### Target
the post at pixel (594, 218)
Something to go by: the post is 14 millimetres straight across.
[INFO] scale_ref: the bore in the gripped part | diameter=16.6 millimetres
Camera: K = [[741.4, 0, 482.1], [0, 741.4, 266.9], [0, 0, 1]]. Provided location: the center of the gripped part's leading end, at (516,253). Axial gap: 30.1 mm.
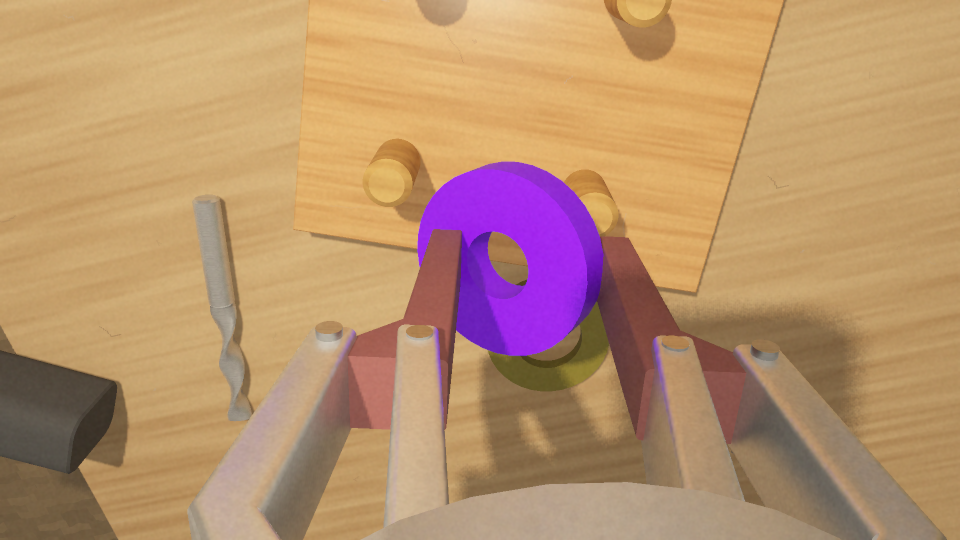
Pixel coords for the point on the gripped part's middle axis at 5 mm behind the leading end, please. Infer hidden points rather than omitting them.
(506,259)

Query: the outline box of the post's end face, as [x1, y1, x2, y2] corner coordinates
[576, 201, 612, 235]

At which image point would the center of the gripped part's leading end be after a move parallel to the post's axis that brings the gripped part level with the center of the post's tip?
(513,214)

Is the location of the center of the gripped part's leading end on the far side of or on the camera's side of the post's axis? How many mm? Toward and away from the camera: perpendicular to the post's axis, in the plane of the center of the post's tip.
camera's side, 6.8 mm

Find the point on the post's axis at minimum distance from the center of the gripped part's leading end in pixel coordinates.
(610,258)

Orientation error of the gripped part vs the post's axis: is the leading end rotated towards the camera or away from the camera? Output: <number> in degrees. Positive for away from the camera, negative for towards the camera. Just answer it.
10

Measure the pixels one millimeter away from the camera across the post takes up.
3.3

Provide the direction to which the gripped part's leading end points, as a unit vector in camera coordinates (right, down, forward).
[0.51, -0.30, 0.80]

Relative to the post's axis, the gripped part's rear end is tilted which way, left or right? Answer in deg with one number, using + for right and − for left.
-29

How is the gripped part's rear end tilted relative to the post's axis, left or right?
left
